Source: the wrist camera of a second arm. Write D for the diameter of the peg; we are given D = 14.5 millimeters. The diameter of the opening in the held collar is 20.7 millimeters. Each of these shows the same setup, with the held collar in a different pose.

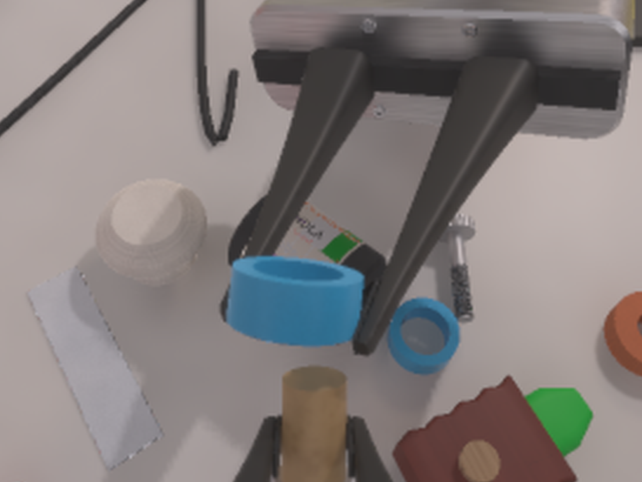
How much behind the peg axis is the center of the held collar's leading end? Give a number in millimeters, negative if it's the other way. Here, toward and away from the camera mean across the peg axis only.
-0.2
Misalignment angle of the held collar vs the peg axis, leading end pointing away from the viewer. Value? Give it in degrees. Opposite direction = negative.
-2
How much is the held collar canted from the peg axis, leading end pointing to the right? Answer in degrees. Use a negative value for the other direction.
-6
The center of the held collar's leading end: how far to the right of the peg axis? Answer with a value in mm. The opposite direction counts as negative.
-5.1

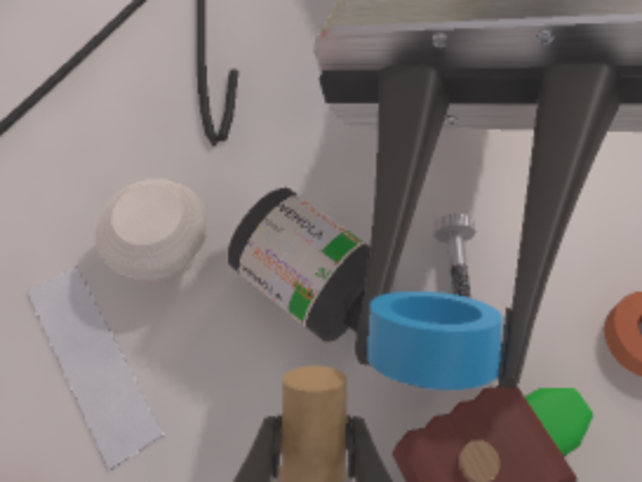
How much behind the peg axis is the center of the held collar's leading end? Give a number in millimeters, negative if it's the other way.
3.3
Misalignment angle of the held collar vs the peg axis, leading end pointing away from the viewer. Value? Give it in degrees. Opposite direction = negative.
1
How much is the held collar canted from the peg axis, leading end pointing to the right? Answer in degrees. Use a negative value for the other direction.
-2
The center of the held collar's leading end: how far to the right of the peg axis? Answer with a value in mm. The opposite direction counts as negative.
26.4

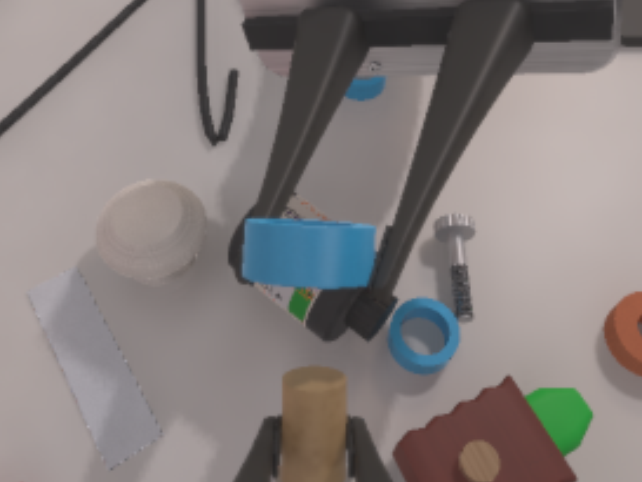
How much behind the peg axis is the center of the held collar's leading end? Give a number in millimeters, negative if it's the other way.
0.6
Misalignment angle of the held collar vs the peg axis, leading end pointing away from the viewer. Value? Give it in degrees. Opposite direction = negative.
-6
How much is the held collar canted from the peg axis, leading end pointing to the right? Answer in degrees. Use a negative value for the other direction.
-2
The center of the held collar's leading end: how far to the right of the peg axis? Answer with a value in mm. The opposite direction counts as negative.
-1.7

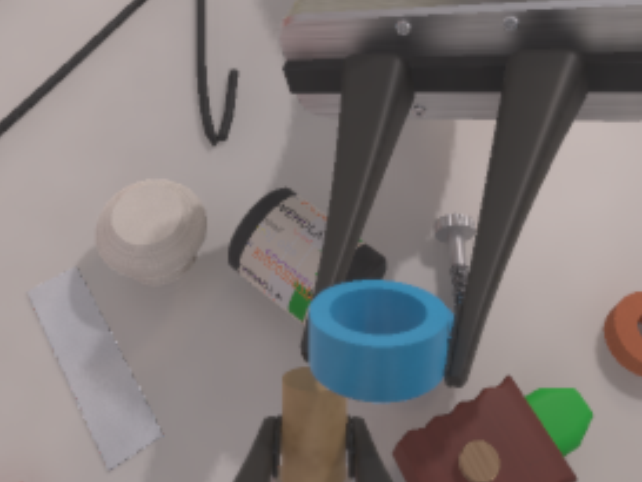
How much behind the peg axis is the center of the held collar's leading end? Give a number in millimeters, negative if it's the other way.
-4.7
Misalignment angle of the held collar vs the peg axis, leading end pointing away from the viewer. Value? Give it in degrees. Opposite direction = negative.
11
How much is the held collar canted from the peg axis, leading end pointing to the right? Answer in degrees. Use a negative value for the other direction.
0
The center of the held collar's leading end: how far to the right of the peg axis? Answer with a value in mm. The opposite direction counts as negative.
13.7

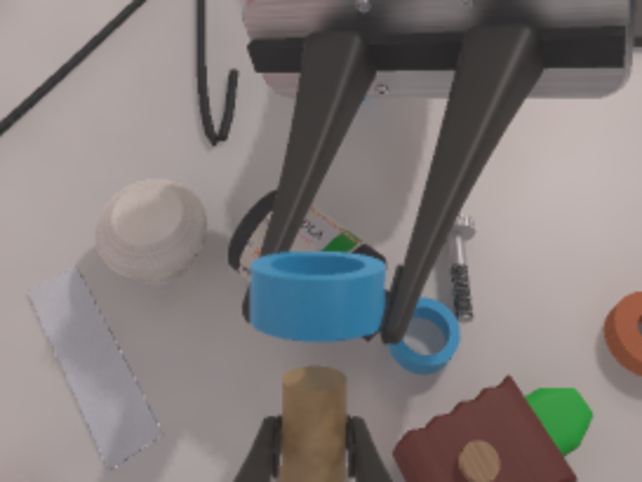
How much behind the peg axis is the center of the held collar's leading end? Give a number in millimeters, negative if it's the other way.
-3.0
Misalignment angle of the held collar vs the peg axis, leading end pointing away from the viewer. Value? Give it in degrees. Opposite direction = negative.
0
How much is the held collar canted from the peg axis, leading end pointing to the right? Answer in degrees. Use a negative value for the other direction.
0
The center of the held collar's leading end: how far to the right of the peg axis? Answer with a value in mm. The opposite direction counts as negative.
0.5
